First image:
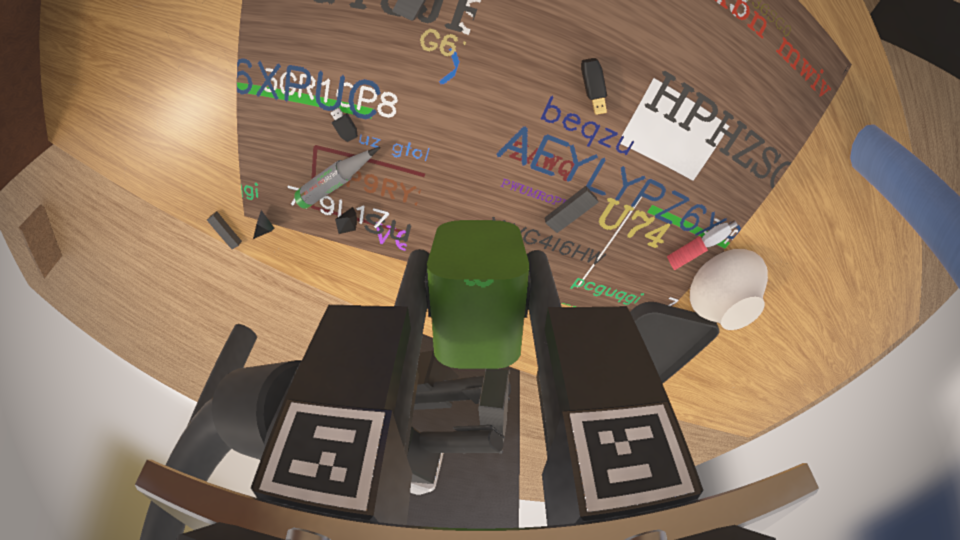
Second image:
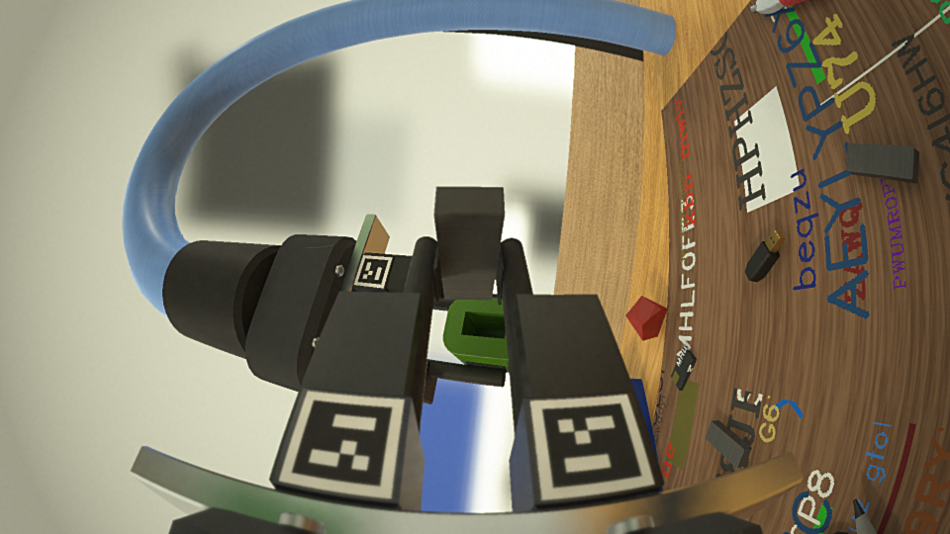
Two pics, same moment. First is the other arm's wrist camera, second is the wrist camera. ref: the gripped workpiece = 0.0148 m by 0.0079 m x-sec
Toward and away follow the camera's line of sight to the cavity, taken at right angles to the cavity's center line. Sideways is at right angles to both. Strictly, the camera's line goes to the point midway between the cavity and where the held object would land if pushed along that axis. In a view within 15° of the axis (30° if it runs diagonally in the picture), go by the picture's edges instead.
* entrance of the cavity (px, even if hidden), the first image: [480, 331]
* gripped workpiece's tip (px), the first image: [494, 387]
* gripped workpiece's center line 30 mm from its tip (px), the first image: [494, 423]
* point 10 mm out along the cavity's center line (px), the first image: [479, 357]
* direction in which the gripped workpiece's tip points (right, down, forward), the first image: [-0.04, -0.73, -0.68]
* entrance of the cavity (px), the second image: [484, 324]
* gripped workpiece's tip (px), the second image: [468, 288]
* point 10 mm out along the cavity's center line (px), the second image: [478, 315]
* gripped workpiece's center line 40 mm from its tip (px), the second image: [469, 212]
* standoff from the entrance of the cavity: 21.6 mm
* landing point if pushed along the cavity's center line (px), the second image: [482, 312]
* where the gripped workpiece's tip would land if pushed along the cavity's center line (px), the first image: [496, 335]

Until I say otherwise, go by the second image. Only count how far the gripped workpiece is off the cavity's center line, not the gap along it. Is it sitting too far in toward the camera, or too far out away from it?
Too far out away from it

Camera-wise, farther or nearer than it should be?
Farther

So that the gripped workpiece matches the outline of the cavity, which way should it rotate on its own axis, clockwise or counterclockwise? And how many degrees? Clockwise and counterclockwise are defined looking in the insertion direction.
clockwise, 10 degrees

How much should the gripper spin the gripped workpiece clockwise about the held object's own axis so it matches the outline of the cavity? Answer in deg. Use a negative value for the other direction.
10

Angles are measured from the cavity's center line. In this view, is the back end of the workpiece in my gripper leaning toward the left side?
No

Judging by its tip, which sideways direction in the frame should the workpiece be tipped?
Right

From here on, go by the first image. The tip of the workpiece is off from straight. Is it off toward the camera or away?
toward

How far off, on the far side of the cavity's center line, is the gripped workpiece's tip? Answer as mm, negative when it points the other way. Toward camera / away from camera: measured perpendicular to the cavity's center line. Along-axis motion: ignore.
-1.3
